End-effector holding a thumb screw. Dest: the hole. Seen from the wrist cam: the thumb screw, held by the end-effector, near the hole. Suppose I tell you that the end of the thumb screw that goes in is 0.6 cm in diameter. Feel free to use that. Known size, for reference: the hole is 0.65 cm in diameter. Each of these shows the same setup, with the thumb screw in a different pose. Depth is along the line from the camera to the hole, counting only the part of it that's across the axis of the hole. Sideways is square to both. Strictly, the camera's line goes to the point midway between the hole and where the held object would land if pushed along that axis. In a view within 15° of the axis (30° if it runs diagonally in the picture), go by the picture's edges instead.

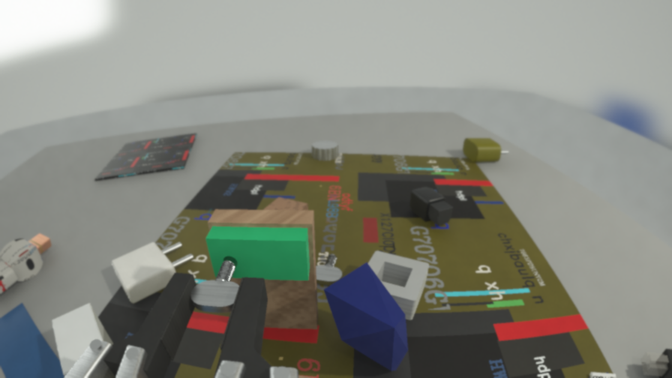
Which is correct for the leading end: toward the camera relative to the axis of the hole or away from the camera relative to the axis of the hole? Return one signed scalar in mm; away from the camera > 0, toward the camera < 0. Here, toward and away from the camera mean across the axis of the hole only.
0.0
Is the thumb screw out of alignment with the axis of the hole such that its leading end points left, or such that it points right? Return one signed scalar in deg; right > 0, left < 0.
0
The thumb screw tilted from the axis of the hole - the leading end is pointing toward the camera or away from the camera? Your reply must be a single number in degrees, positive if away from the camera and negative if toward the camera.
0
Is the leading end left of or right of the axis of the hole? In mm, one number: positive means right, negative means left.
0.0
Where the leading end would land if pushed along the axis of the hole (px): [230, 262]
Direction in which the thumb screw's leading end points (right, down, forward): [0.00, -0.44, 0.90]
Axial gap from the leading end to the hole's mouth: 2.5 mm

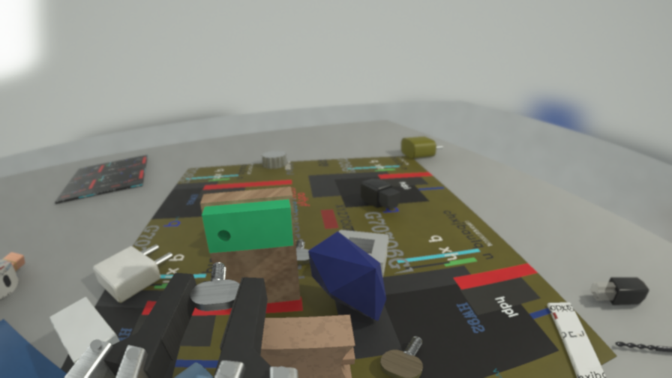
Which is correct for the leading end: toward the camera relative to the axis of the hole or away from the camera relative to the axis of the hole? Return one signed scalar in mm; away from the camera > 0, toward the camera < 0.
+2.7
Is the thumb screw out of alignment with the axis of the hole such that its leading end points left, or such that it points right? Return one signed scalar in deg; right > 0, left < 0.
-2
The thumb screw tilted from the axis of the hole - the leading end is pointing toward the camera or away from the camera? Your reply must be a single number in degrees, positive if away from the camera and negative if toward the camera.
+1
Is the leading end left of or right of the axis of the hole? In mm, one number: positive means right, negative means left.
-0.1
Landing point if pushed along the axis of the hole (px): [223, 240]
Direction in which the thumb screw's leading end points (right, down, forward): [-0.24, -0.36, 0.90]
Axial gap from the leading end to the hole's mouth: 22.9 mm

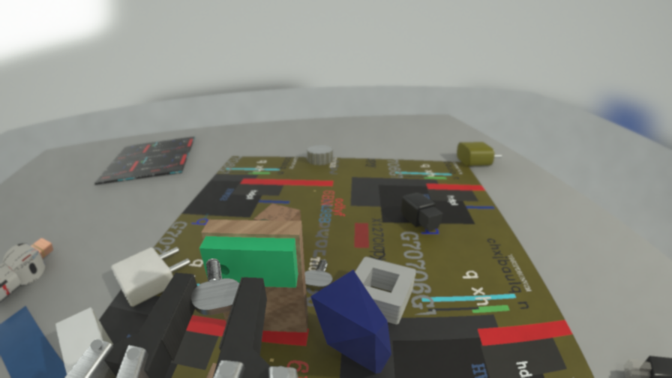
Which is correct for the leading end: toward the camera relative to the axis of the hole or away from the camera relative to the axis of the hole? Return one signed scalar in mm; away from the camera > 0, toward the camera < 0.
-8.3
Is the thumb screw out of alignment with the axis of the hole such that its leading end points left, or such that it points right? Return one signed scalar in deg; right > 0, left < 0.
-21
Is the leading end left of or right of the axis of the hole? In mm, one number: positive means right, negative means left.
-5.1
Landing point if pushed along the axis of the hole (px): [217, 252]
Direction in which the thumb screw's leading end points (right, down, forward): [-0.35, -0.51, 0.78]
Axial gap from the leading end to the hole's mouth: 7.5 mm

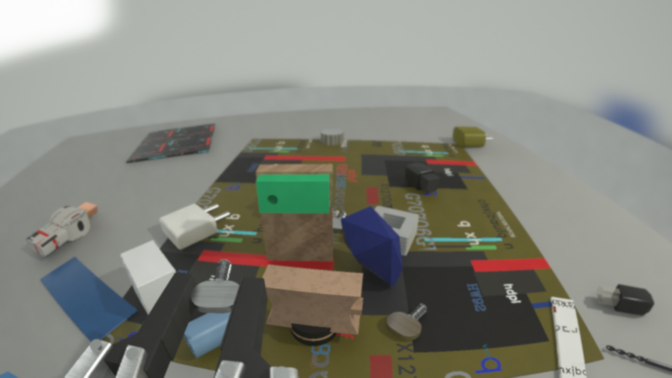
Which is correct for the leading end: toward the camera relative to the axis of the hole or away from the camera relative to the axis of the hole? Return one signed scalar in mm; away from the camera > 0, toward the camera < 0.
-0.7
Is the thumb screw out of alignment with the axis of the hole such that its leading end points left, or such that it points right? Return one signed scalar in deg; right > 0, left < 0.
-6
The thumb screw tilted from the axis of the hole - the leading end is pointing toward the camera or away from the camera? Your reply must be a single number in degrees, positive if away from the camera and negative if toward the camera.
-1
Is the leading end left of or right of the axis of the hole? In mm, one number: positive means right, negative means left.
-10.7
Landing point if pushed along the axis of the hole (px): [256, 192]
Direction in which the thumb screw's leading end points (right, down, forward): [-0.08, -0.49, 0.87]
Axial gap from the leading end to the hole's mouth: 67.1 mm

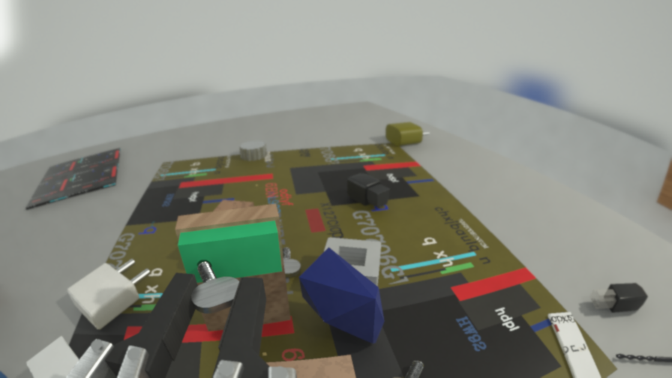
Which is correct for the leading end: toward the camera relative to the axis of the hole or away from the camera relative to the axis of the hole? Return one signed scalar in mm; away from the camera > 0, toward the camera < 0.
+0.2
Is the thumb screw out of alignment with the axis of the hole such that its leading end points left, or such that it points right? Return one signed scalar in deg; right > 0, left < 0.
-18
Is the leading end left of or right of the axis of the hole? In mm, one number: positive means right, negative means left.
-0.1
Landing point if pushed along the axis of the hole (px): [204, 266]
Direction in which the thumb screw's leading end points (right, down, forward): [-0.56, -0.38, 0.73]
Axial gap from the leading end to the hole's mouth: 1.0 mm
